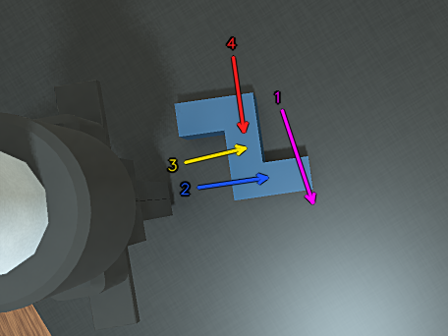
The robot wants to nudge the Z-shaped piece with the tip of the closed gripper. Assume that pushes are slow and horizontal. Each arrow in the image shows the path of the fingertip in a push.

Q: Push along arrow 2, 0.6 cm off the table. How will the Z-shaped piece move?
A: It slides, and turns counterclockwise by about 30° (seen from above).
